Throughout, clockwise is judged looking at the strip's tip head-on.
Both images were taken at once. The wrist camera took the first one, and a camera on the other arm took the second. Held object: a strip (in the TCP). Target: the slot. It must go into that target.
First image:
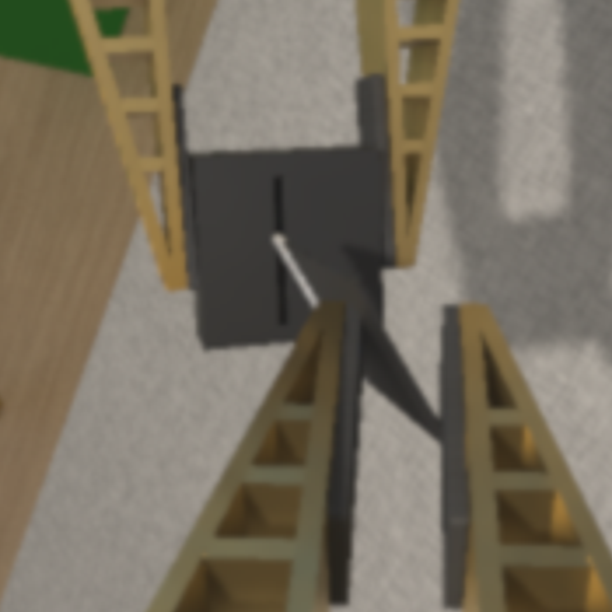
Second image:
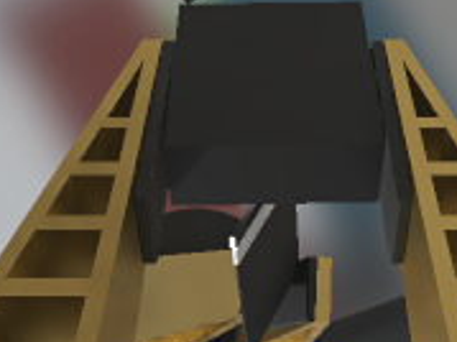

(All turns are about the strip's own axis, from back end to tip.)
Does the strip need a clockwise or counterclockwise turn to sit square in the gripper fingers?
counterclockwise
